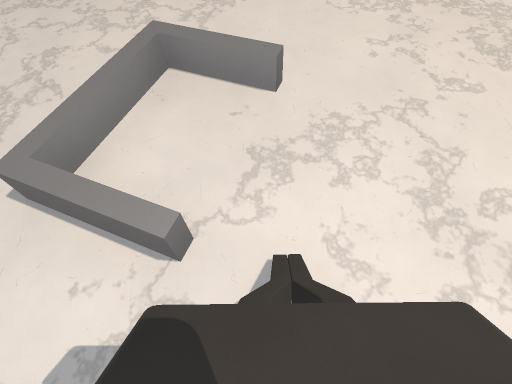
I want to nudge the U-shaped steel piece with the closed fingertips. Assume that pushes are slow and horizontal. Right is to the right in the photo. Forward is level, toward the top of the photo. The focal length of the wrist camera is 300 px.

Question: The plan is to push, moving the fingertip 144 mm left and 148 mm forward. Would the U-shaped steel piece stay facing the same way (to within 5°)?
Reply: No
